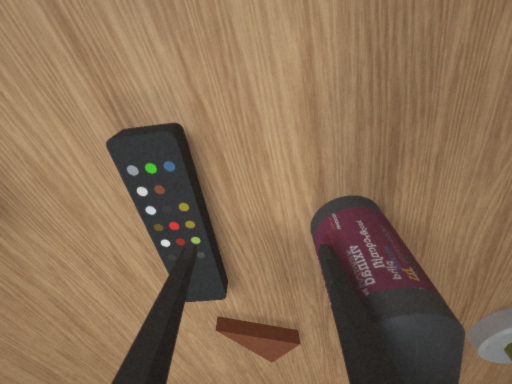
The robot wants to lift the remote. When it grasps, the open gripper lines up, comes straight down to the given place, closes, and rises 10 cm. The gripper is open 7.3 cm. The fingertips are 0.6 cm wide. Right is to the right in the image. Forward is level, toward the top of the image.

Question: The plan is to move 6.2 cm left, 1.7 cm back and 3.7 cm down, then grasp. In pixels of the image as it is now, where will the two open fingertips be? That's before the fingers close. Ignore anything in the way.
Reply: (128, 227) and (223, 227)

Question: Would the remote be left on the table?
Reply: No
